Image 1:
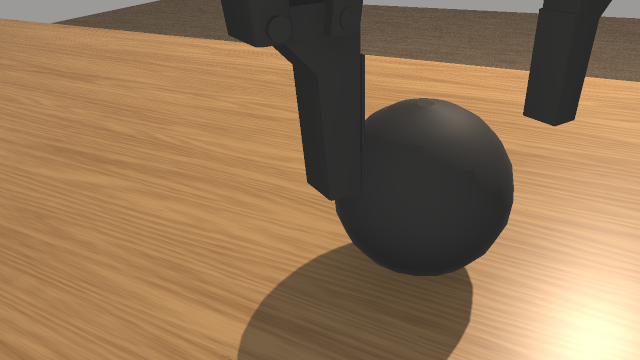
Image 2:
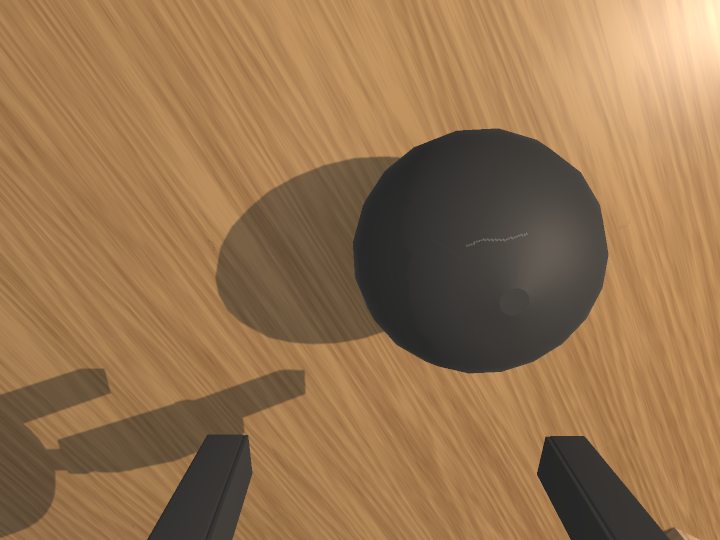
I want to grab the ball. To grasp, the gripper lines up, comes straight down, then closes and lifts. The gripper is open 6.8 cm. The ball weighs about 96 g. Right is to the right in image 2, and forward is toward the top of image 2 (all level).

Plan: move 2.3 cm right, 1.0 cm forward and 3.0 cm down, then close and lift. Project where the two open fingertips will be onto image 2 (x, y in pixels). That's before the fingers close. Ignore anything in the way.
[349, 347] and [575, 349]

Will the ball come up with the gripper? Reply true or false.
false
